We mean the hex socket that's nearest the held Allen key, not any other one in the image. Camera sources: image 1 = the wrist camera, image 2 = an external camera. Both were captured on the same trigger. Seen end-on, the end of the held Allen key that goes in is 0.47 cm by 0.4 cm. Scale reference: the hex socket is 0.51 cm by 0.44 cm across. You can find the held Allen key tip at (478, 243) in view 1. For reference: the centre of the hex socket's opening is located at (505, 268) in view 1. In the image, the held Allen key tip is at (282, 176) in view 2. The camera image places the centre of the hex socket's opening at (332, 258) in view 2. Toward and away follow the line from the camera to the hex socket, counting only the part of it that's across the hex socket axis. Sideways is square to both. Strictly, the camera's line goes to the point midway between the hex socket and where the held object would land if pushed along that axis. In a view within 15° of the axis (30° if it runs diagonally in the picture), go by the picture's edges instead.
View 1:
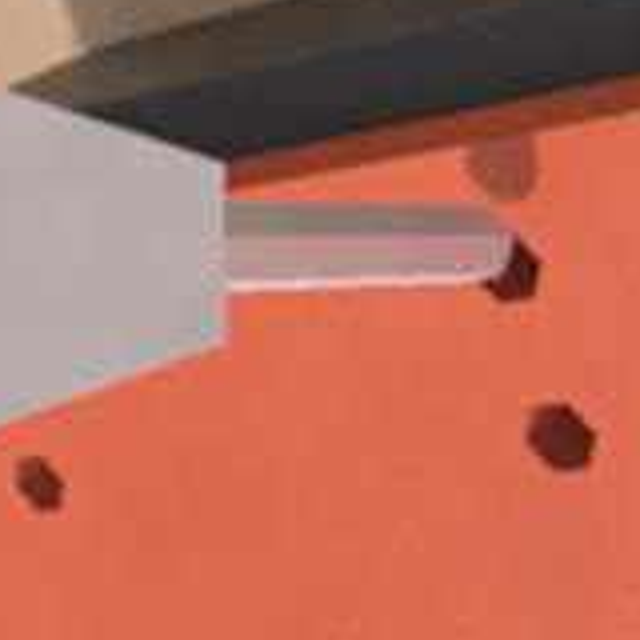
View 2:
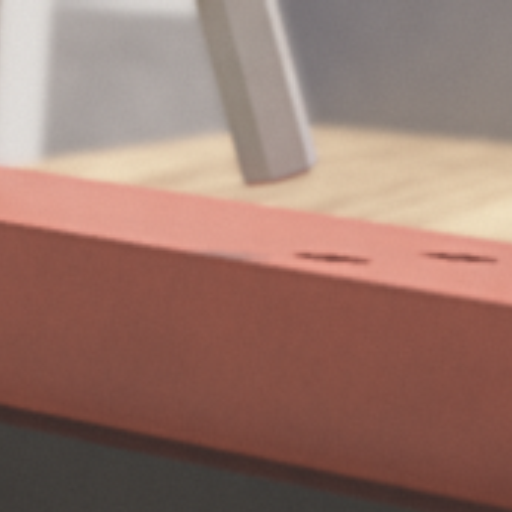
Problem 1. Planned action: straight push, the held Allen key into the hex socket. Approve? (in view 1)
No. Tilt the held Allen key's rear end 12° toward the bottom of the picture and 16° to the far side, pivoting on its tip. Shift the held Allen key 2.1 mm toward the bottom of the picture and 2.6 mm to the far side. Then guide it straight in.

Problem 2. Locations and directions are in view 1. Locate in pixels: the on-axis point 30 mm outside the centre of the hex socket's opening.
(221, 461)

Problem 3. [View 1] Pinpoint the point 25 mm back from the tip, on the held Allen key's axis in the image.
(275, 245)

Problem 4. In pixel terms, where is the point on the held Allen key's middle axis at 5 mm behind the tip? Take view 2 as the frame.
(258, 90)

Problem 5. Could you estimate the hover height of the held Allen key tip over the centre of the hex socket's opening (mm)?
4.4 mm

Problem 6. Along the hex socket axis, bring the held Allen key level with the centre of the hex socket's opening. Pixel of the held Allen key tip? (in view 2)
(275, 254)

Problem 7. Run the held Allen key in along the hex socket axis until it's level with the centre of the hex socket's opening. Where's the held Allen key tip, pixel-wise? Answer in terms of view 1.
(515, 219)

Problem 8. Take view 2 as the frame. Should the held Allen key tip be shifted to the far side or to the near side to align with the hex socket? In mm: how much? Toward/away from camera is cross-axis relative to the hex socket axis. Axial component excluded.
Far side, 0.9 mm
